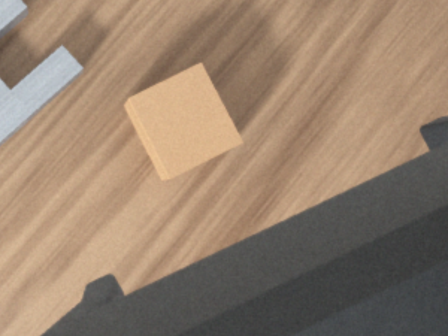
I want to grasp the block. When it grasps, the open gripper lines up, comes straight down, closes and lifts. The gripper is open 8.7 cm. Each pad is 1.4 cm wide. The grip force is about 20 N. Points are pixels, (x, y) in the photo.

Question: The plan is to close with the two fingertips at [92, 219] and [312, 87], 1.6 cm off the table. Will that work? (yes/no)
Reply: yes
